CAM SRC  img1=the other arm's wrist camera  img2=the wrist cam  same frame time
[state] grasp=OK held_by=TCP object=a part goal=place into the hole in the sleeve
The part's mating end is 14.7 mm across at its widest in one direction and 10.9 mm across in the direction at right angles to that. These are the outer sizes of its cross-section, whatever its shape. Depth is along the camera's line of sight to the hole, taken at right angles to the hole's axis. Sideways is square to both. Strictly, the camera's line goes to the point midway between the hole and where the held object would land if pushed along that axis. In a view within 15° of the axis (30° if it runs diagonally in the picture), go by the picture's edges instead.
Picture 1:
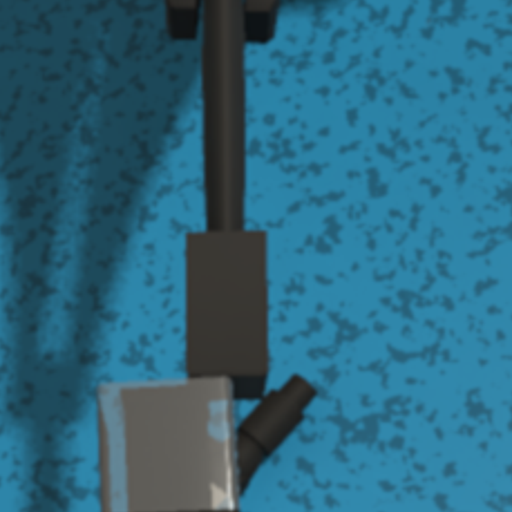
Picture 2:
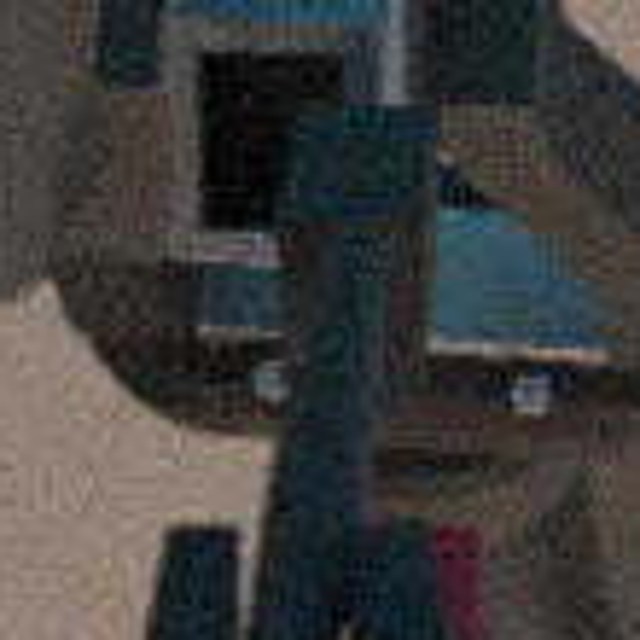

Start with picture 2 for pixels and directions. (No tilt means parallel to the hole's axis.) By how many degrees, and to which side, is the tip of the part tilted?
4° to the left
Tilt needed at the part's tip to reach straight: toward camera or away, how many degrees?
Away, 4°
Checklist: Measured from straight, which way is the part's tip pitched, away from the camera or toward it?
The tip is pitched 4° toward the camera.
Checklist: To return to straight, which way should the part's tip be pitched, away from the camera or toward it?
The tip should be pitched 4° away from the camera.
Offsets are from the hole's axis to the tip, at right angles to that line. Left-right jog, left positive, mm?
8.8 mm
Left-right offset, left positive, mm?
-8.8 mm
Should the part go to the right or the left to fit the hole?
It should go to the left.
